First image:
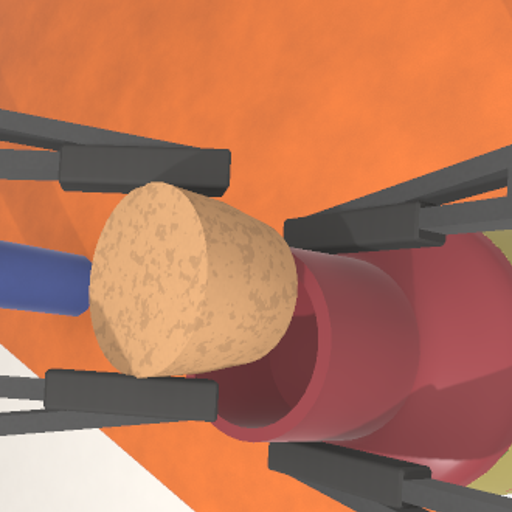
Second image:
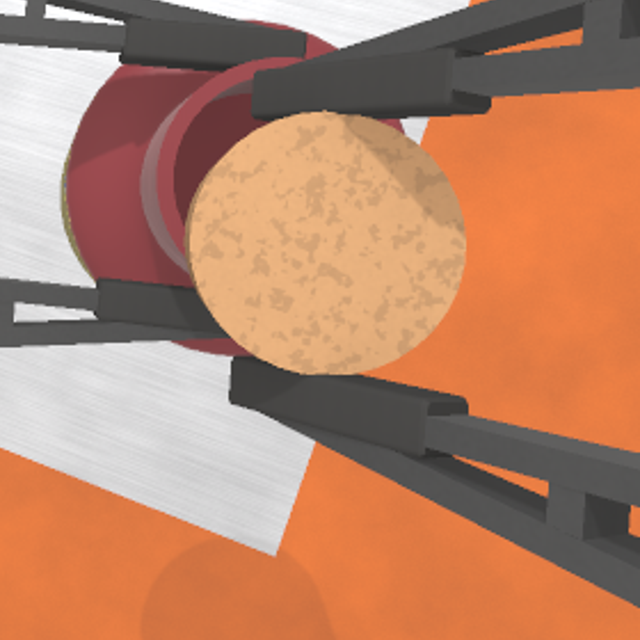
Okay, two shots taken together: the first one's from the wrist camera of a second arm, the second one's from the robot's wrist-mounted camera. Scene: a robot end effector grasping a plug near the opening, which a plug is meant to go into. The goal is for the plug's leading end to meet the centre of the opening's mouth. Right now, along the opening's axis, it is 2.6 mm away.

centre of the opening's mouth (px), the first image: (247, 341)
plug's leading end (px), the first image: (239, 292)
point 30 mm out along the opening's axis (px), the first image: (116, 331)
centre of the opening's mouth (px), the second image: (282, 179)
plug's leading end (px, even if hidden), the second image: (281, 239)
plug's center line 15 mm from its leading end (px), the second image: (308, 242)
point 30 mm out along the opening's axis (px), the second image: (342, 169)
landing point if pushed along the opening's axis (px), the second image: (277, 239)
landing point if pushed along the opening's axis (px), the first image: (249, 293)
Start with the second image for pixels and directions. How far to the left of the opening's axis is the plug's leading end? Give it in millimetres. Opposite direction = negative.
1
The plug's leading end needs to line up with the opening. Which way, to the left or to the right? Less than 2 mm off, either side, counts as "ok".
ok
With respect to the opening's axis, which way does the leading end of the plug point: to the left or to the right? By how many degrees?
0.0°
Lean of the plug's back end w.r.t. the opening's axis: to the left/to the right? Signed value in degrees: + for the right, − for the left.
0.0
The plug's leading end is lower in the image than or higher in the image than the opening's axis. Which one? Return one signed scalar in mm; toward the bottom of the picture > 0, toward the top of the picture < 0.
9
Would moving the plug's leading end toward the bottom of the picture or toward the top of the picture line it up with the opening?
up
